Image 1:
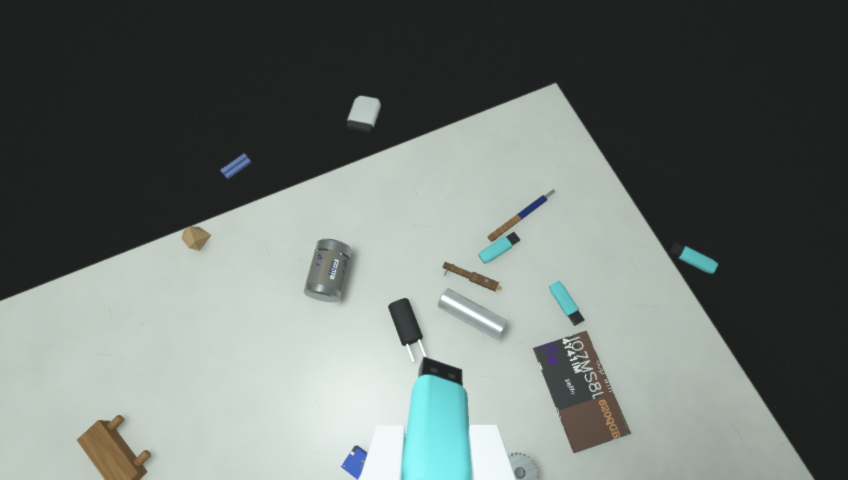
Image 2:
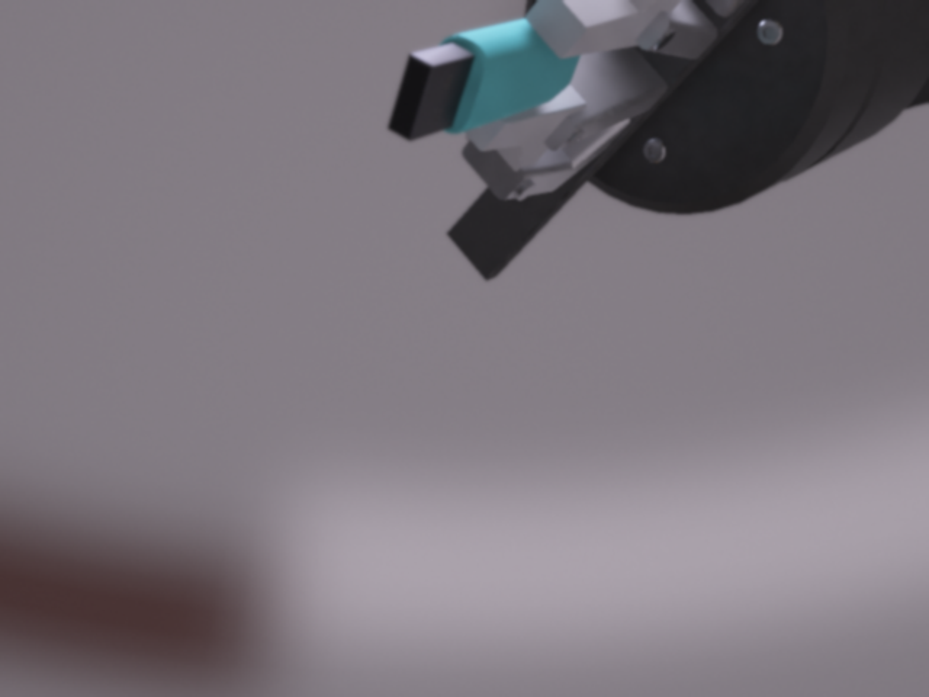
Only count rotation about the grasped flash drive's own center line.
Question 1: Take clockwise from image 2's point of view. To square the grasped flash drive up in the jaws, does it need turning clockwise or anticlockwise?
Clockwise

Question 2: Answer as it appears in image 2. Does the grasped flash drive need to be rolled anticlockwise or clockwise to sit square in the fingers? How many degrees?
Clockwise, 20°

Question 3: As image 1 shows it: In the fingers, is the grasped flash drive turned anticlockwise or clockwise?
Clockwise
